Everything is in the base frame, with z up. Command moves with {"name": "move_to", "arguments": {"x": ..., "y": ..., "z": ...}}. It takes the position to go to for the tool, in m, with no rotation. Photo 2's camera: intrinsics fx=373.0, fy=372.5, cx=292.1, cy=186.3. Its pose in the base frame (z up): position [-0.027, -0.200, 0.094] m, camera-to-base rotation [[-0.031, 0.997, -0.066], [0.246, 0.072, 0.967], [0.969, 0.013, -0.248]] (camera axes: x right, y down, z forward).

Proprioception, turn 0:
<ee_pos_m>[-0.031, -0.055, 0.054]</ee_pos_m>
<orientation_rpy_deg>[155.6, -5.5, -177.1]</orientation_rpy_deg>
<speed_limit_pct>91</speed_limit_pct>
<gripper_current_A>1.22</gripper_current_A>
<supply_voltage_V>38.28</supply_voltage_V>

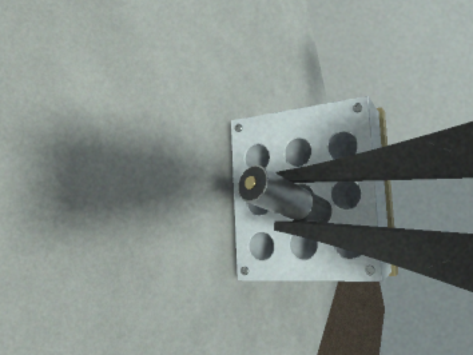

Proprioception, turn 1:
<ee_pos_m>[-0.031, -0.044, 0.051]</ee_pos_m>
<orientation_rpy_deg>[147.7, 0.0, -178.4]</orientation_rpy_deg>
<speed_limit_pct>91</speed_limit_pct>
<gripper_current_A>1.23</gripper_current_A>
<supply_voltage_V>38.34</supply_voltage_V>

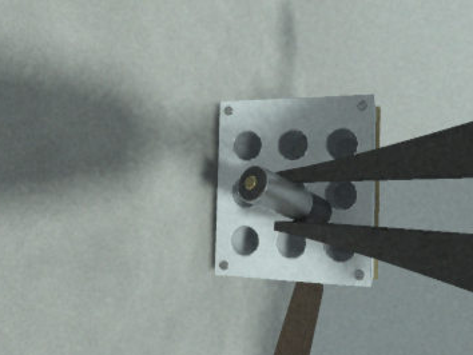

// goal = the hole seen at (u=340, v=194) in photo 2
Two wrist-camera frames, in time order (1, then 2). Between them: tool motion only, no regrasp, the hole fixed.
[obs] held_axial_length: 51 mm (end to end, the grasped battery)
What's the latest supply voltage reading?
38.34 V
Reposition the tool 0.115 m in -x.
{"name": "move_to", "arguments": {"x": -0.146, "y": -0.044, "z": 0.051}}
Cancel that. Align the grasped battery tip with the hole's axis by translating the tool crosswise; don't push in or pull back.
{"name": "move_to", "arguments": {"x": -0.040, "y": -0.044, "z": 0.060}}
